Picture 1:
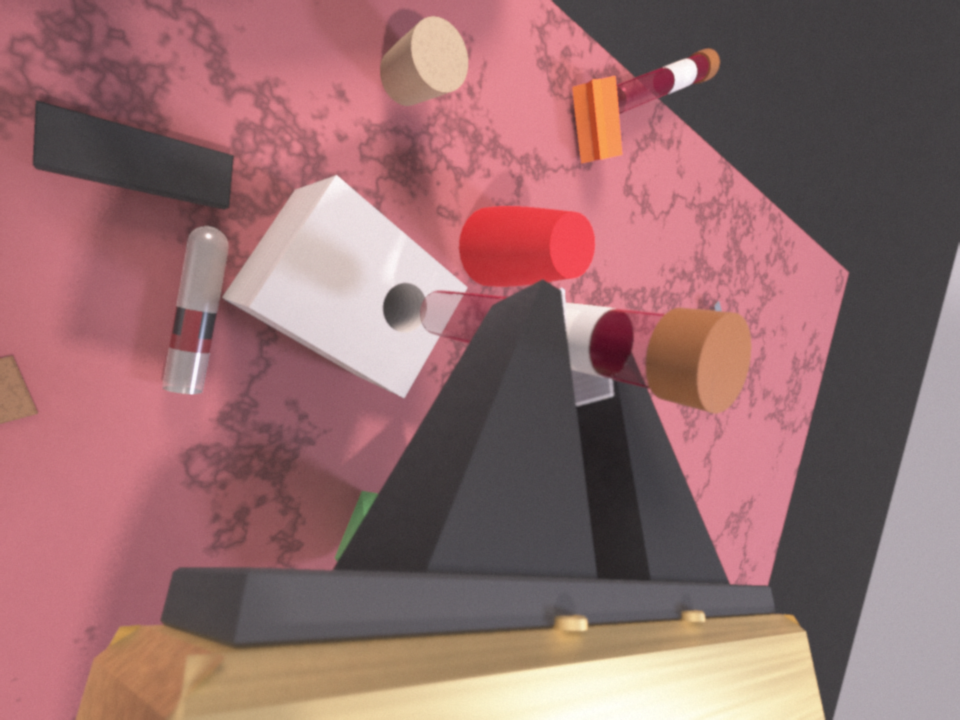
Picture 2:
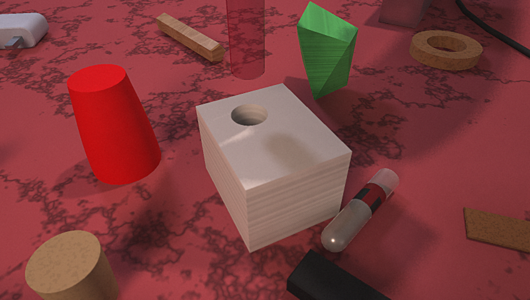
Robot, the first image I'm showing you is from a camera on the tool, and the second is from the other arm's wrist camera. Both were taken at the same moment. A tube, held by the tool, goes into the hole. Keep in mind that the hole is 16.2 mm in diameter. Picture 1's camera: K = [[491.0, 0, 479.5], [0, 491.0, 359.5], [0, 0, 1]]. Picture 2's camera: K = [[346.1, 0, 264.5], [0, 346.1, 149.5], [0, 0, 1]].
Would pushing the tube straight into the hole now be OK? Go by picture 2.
Yes. It's lined up and straight, so slide it straight in.
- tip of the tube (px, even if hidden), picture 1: (438, 312)
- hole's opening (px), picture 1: (405, 307)
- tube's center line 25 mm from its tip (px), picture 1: (490, 321)
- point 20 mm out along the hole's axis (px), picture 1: (438, 313)
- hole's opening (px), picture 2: (249, 114)
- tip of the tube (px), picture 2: (248, 72)
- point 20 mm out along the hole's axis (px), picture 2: (247, 73)
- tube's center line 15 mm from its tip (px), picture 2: (246, 35)
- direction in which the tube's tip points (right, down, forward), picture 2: [0.00, 0.75, 0.66]
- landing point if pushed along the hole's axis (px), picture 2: (249, 115)
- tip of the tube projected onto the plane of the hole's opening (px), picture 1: (404, 306)

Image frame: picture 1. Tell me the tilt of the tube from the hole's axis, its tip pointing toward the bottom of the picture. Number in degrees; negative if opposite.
0
